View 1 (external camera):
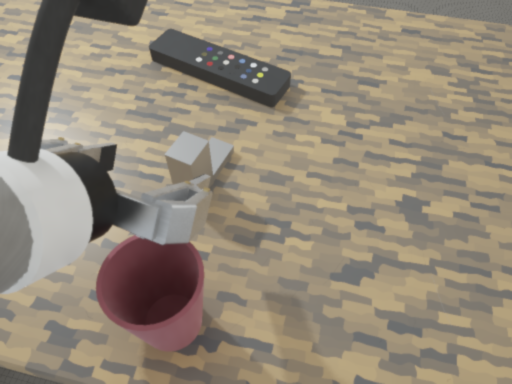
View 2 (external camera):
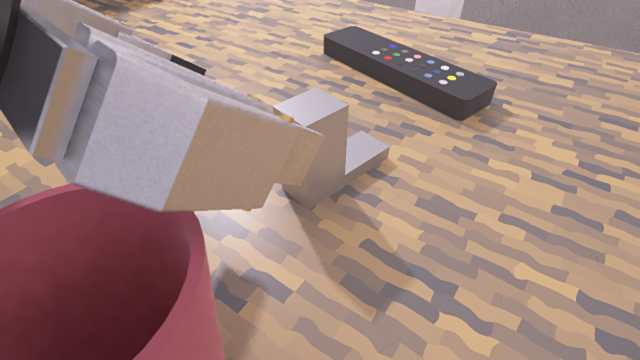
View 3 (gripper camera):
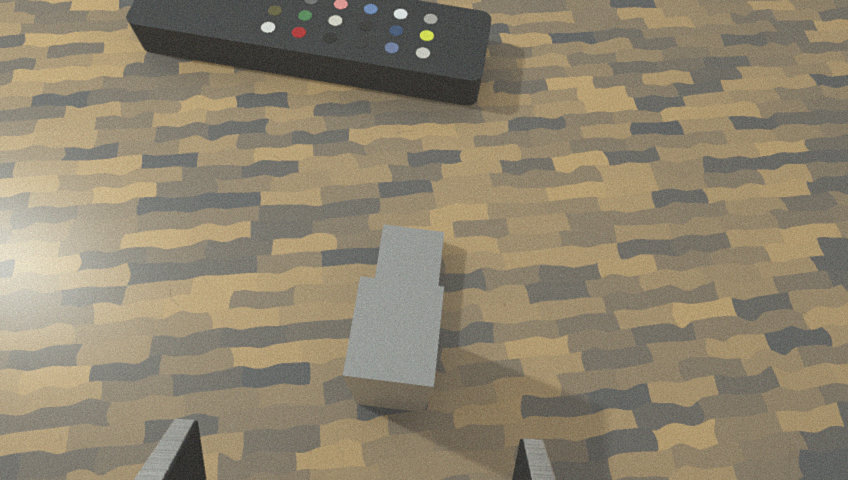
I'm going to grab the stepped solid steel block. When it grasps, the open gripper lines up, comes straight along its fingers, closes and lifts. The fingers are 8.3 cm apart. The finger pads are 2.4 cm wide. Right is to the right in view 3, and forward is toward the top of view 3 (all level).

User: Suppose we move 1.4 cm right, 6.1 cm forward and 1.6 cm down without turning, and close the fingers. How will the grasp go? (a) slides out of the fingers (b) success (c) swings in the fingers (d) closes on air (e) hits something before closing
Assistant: b
